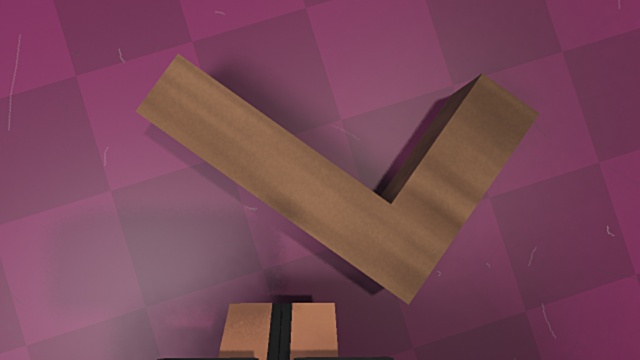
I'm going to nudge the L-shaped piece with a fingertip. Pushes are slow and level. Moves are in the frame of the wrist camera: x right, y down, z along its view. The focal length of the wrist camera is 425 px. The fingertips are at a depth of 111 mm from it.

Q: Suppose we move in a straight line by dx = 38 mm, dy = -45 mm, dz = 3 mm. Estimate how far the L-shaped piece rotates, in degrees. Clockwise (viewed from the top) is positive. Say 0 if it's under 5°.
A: -38
